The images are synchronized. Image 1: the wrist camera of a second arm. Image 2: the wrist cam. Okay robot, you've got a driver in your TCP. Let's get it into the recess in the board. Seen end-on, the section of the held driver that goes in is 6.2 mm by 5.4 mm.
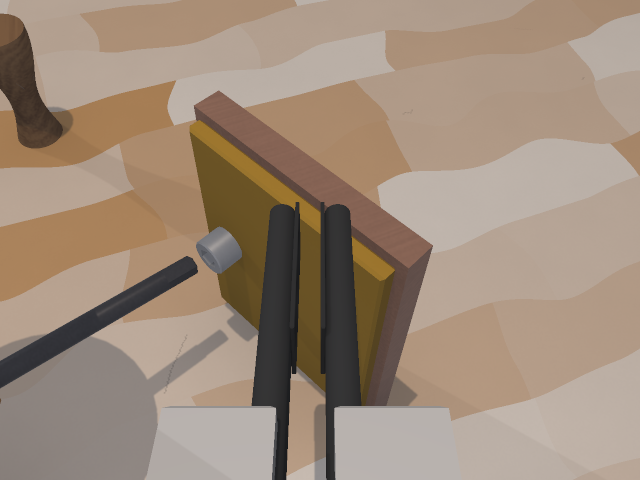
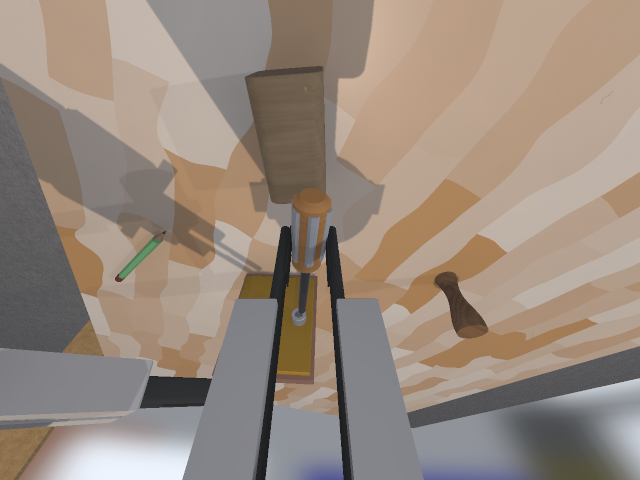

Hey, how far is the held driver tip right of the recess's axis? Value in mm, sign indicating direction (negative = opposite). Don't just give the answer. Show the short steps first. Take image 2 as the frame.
Tip at (301, 310), recess at (298, 314)
Gap along the axis ≈ 4.0 mm
Pushed straight in, it lands at (301, 312)
Its miss has a component of 3.1 px right
Scale that way ≈ 1.23 px/mm
Offset = 3.1 / 1.23 = 2.5 mm
Final answer: 2.5
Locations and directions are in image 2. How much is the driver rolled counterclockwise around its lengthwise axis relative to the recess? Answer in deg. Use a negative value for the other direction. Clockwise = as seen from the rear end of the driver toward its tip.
3
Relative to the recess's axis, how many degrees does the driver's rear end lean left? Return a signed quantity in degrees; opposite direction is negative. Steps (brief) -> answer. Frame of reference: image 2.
Tip at (301, 310)
50 mm back along its center line: (305, 274)
If it were straight, that would be at (299, 268)
The difference has a component of 5.2 px right
At about 1.54 px/mm, that's 5.2 / 1.54 = 3.4 mm
Its rear end leans asin(3.4 / 50) = 4° that way, so its tip points left
Final answer: -4
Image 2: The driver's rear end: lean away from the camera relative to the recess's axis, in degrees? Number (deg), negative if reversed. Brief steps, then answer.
If it were straight, the driver would be seen about 31° from end-on
It's seen about 26° from end-on
Its rear end leans 31 - 26 = 5° towards the camera, so its tip points away from the camera
Final answer: -5
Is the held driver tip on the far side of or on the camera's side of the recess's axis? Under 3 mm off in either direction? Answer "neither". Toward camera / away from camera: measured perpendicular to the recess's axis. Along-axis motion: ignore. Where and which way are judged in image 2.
neither
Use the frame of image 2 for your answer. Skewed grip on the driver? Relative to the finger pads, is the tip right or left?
left
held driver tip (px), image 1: (193, 263)
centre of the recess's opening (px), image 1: (208, 258)
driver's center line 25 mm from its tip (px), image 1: (118, 306)
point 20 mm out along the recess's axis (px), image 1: (154, 299)
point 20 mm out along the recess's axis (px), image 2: (297, 299)
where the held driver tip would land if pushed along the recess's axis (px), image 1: (203, 256)
